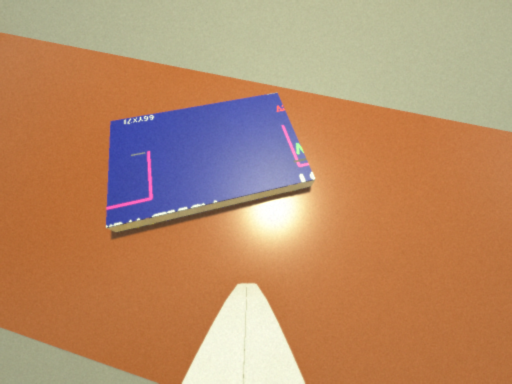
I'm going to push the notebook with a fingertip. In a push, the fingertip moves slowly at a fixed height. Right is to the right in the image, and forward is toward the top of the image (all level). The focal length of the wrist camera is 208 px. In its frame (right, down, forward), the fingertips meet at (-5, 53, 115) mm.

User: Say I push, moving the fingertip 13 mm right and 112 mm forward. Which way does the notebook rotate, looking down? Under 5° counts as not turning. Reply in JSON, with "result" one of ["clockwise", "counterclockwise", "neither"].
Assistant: {"result": "counterclockwise"}
